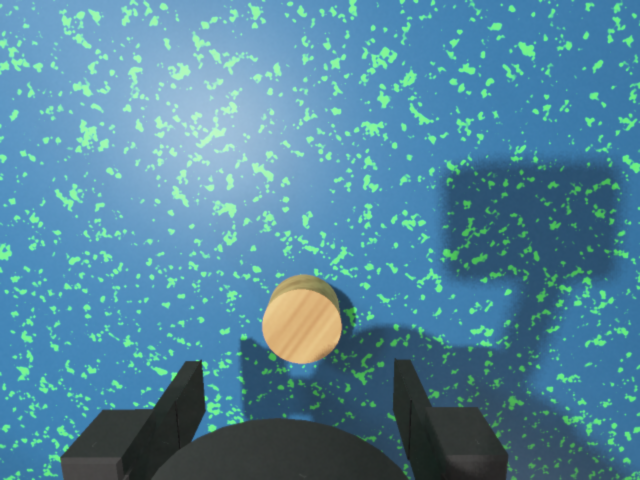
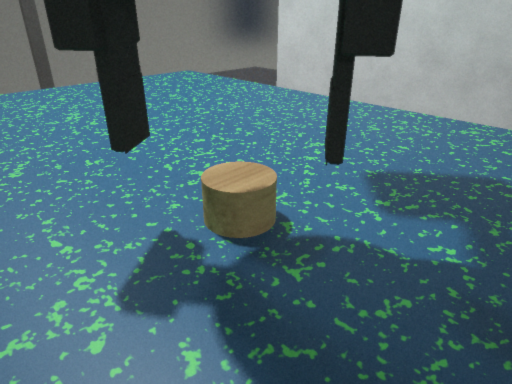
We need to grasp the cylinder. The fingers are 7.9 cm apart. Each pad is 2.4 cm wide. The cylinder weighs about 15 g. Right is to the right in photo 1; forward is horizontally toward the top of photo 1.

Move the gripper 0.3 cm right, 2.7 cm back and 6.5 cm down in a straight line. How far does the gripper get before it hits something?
About 4.7 cm
